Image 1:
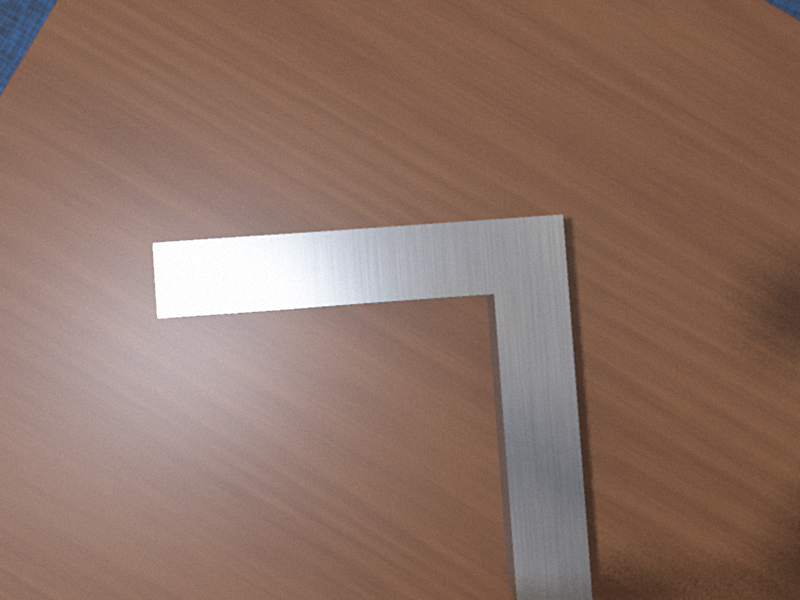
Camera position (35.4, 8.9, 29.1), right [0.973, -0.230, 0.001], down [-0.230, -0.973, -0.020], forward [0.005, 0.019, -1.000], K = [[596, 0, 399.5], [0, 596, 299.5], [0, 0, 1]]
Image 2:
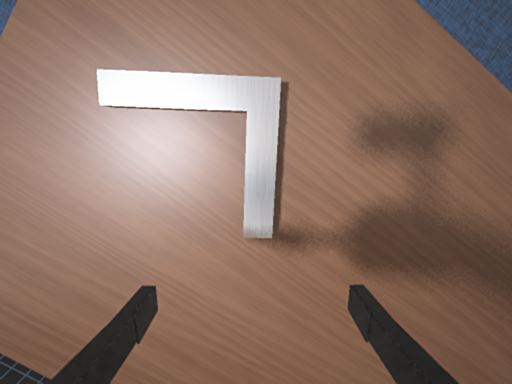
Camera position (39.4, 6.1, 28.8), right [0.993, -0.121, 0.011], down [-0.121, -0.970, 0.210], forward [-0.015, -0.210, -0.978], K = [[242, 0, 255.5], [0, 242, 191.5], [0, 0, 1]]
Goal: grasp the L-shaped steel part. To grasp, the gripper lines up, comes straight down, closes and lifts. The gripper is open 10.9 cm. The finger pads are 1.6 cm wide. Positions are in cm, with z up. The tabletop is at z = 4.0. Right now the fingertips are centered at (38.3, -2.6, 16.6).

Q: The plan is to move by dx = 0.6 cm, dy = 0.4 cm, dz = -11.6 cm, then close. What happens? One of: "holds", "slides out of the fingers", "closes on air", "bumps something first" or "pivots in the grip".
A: pivots in the grip

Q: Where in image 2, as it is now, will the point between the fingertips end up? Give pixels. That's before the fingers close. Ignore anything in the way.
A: (258, 222)
